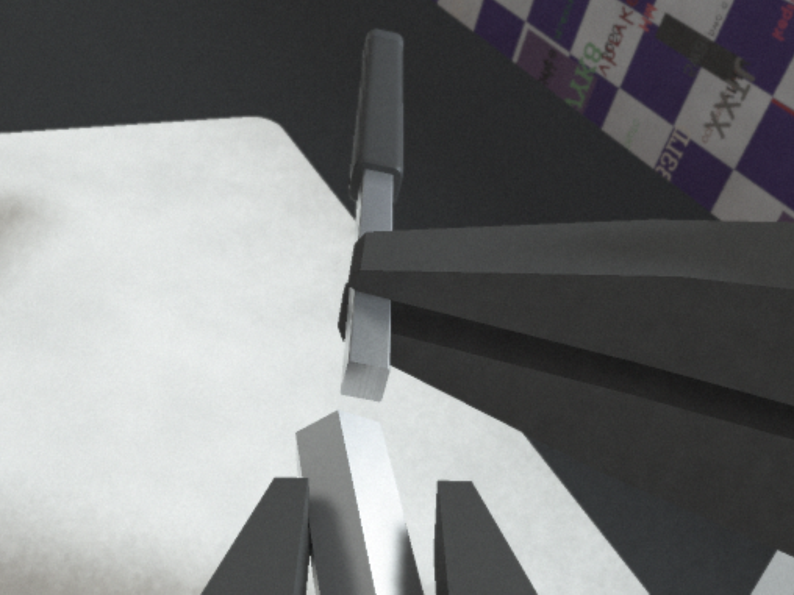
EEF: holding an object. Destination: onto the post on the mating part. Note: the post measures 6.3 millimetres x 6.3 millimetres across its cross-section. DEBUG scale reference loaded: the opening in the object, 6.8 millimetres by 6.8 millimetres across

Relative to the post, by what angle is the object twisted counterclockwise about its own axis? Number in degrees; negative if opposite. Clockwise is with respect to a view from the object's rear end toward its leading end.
12
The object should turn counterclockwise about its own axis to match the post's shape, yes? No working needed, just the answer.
no
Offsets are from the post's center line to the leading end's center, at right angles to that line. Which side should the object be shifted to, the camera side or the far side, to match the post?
The camera side, 1.7 mm.
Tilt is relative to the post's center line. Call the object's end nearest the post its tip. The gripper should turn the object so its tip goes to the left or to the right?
So the tip goes to the right.
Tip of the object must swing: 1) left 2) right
2
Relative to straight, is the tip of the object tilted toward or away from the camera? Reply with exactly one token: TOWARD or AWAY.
TOWARD
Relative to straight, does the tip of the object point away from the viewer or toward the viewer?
toward
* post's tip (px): [364, 381]
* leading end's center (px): [337, 443]
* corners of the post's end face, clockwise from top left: [348, 360], [390, 369], [381, 402], [339, 394]
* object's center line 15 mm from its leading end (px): [355, 532]
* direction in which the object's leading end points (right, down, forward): [-0.17, -0.54, 0.82]
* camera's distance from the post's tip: 13.8 cm
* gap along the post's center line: 11.7 mm
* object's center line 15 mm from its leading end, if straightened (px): [330, 526]
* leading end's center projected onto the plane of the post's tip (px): [342, 389]
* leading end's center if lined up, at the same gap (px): [362, 435]
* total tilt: 13°
